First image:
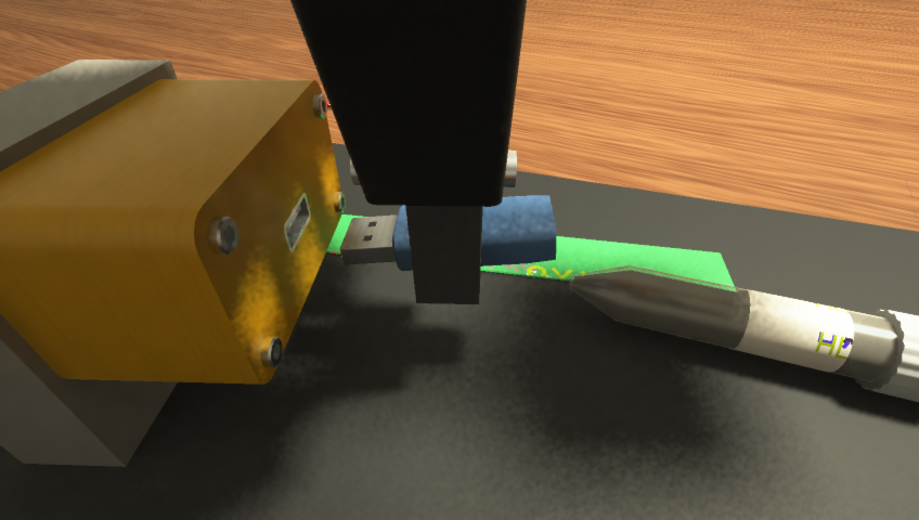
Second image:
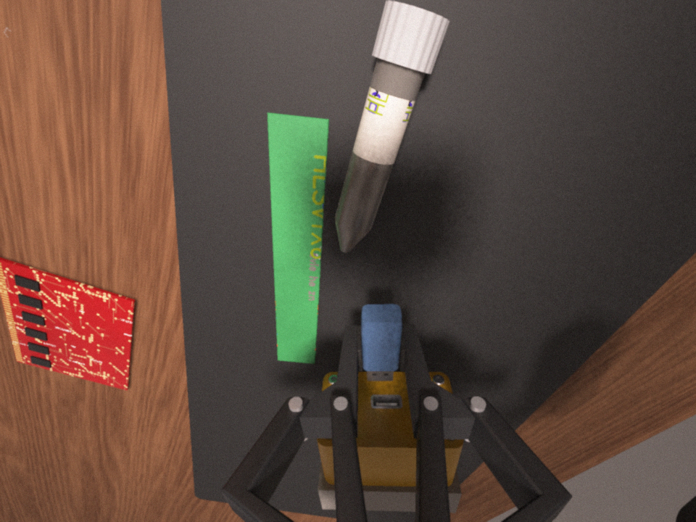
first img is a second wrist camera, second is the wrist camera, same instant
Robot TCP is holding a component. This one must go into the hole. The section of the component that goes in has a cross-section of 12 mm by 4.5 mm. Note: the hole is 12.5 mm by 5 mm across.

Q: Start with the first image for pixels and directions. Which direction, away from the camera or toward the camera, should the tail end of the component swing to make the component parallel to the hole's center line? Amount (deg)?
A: 4.2 degrees away
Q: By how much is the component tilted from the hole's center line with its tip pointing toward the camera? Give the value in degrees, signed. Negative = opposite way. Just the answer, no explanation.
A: -4.2
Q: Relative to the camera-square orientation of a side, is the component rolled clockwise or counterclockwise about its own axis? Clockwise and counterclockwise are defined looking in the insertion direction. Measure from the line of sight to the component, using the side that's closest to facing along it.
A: Counterclockwise
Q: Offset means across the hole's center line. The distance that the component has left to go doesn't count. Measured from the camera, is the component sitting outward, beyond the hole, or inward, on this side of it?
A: Outward
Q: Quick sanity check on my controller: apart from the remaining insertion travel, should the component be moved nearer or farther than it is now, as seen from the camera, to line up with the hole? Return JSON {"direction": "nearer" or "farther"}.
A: {"direction": "nearer"}
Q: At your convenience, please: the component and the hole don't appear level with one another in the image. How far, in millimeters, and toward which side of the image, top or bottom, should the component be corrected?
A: Toward the top, 4 mm
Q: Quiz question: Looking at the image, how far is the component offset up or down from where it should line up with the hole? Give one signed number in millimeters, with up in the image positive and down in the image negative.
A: -4 mm
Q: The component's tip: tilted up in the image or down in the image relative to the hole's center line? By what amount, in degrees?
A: 4.8 degrees down
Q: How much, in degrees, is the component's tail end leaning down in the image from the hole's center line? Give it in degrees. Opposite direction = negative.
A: -4.8
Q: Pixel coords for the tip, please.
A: (348, 240)
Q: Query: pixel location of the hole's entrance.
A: (298, 221)
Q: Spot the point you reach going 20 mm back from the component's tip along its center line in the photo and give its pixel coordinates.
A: (435, 234)
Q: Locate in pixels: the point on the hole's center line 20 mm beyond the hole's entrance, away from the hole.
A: (391, 223)
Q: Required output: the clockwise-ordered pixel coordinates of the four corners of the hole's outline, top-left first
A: (304, 196), (309, 215), (291, 249), (285, 229)
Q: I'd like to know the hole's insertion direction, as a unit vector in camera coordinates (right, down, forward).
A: [-1.00, -0.02, 0.03]
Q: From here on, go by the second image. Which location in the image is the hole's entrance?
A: (386, 401)
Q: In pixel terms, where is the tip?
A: (379, 376)
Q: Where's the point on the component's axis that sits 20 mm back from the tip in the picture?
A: (380, 352)
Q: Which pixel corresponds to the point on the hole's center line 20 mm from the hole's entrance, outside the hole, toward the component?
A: (386, 374)
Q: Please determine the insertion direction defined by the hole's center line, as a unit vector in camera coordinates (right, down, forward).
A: [0.05, 0.83, 0.56]
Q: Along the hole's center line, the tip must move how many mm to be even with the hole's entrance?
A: 9 mm
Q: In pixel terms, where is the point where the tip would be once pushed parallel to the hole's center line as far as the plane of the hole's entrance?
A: (379, 388)
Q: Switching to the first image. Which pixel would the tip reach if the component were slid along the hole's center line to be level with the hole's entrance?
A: (309, 240)
